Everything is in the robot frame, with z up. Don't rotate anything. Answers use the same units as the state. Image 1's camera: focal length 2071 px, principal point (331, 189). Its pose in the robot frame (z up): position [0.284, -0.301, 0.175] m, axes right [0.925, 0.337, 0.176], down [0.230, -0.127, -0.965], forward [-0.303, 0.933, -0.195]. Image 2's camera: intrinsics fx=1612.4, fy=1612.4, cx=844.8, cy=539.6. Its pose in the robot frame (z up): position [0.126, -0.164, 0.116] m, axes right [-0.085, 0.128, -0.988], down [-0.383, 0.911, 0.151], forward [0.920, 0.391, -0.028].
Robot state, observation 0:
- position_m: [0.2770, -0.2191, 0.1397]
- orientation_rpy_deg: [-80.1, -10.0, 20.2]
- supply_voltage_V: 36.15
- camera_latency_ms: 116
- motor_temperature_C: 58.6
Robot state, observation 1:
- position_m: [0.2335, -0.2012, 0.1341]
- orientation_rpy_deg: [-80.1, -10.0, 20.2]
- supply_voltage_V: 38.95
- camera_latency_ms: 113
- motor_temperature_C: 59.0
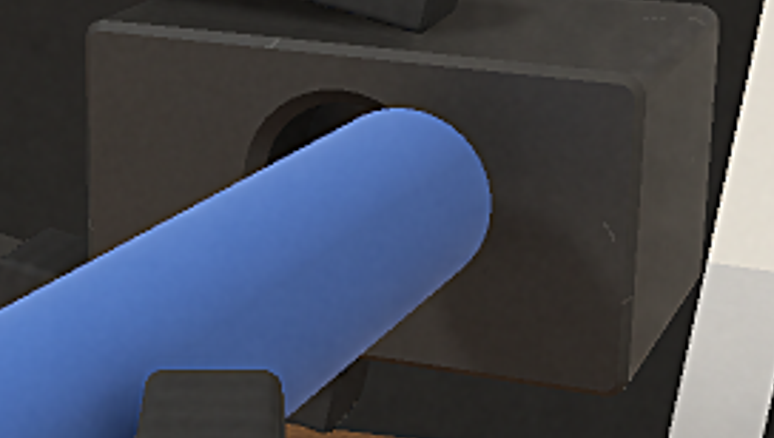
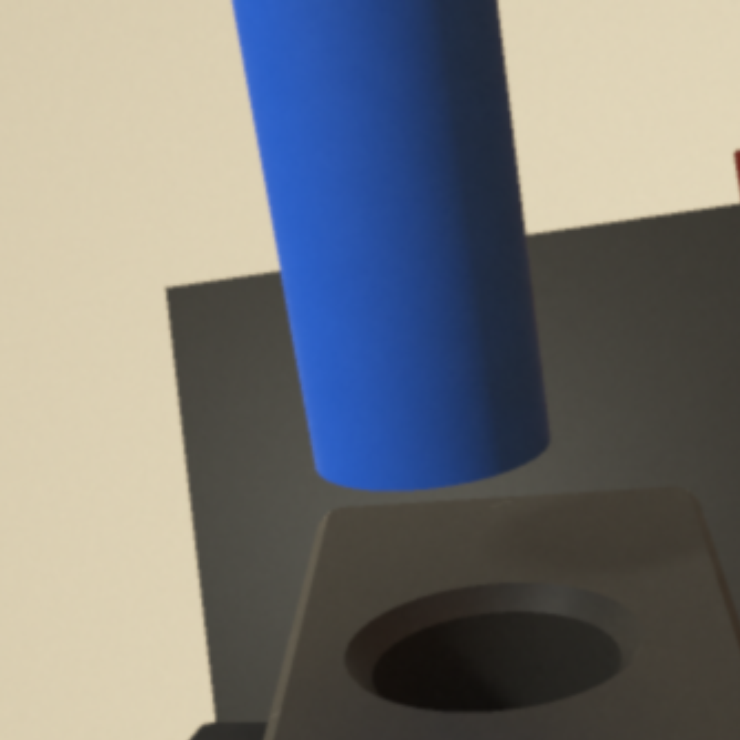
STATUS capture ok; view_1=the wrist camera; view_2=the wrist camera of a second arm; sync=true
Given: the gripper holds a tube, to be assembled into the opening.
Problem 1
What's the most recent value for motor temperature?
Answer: 59.0 C
